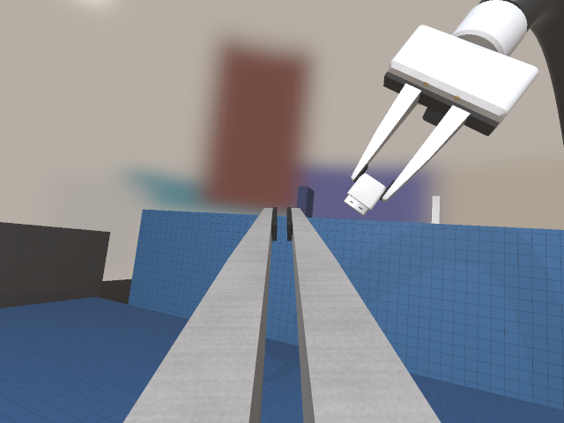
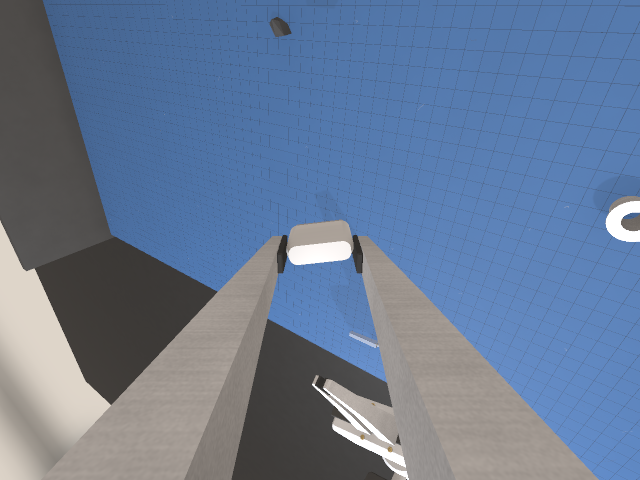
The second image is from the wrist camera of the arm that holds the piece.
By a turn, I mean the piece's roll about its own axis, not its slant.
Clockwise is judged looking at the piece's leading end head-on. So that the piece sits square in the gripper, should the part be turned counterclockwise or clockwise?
Counterclockwise
